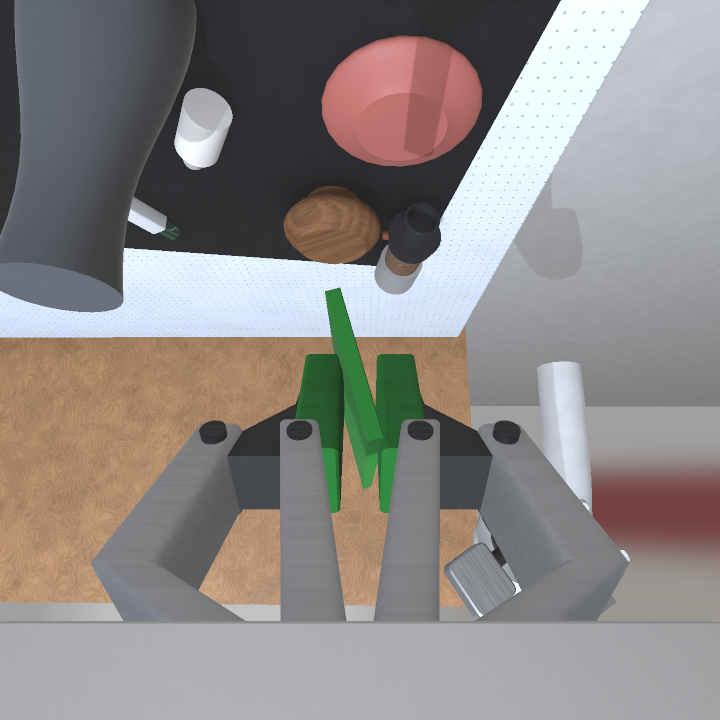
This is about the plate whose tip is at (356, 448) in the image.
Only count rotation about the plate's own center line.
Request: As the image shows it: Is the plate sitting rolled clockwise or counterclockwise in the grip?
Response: counterclockwise

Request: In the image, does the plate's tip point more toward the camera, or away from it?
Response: away
